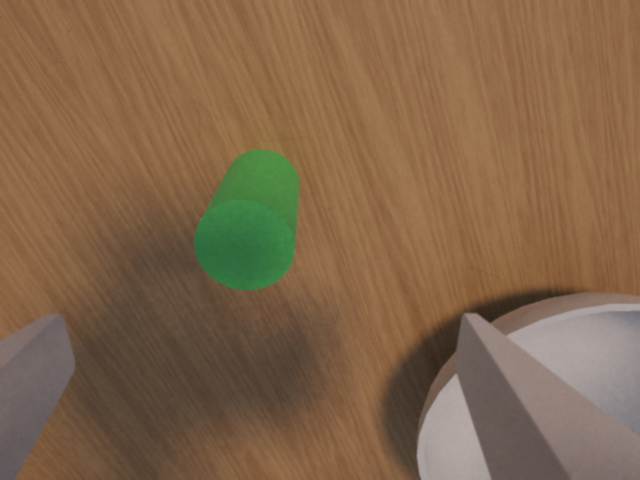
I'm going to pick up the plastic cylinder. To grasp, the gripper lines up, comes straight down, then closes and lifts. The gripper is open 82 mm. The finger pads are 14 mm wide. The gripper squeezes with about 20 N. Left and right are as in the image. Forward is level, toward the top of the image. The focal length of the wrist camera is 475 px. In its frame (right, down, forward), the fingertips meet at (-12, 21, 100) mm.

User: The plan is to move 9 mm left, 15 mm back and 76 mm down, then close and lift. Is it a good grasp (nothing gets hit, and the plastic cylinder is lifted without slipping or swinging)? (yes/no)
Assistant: yes
